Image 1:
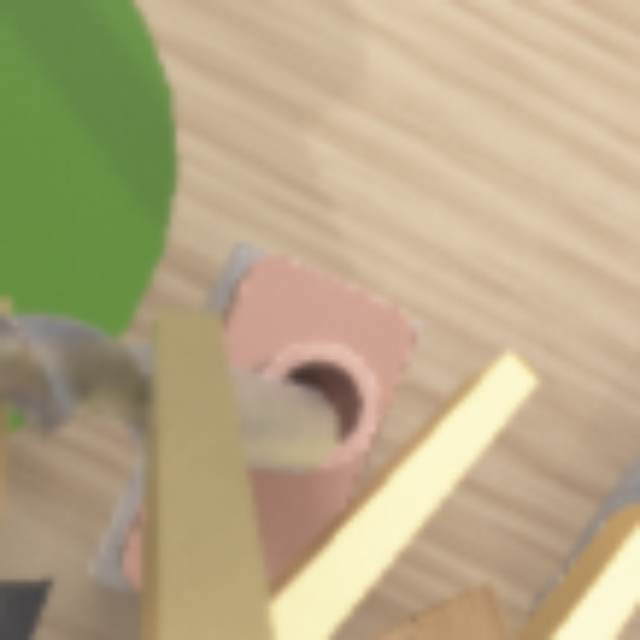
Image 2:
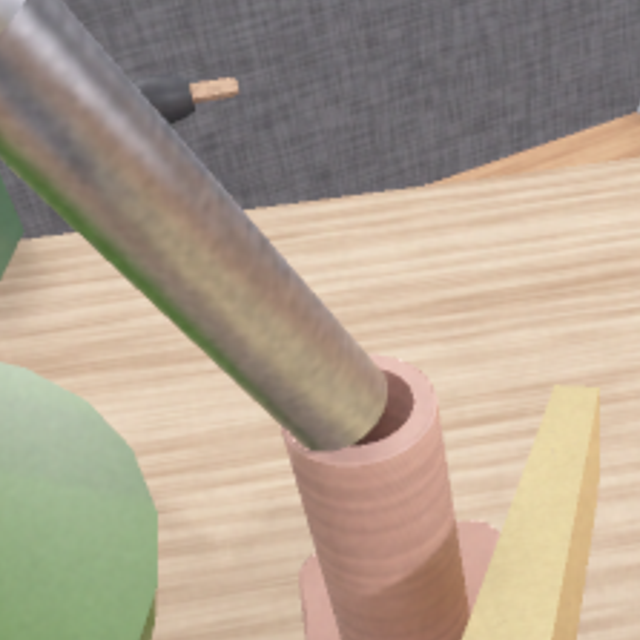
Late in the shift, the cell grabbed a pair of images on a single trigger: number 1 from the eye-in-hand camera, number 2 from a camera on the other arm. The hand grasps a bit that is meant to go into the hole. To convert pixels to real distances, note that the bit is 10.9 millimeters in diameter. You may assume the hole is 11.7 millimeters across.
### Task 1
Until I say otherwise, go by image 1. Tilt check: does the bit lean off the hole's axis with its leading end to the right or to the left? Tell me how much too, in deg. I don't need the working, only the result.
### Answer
Right, 22 degrees
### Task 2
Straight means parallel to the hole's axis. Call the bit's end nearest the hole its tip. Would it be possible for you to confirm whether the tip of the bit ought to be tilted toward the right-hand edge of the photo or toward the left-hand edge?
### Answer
It ought to be tilted toward the left-hand edge.
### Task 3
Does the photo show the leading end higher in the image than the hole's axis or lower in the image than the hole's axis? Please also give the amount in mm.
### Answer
Lower, 3.4 mm
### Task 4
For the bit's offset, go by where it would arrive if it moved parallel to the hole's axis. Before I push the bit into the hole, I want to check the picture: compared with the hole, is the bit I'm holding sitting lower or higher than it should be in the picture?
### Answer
lower
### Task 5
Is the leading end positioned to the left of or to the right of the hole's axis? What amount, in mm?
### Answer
Left, 3.0 mm
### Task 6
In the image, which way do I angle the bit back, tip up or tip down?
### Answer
Tip up
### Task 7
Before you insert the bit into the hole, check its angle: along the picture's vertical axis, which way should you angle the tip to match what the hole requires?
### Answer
Up
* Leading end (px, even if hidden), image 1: (300, 430)
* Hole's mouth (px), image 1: (319, 404)
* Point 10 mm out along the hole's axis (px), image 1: (329, 402)
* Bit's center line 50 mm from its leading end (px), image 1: (176, 404)
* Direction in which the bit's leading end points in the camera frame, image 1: [0.42, 0.03, 0.91]
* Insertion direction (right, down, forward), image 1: [0.06, -0.01, 1.00]
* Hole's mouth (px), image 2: (358, 405)
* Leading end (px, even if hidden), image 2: (343, 410)
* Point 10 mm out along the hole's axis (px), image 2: (342, 333)
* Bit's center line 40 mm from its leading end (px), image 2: (81, 134)
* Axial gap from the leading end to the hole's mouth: 3.9 mm
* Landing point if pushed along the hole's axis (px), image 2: (350, 437)
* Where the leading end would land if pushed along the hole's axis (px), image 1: (296, 430)
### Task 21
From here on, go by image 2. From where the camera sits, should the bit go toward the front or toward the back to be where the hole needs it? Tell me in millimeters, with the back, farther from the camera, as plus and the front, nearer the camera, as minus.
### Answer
+4.3 mm
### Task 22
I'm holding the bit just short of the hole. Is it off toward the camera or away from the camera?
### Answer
It's off toward the camera.
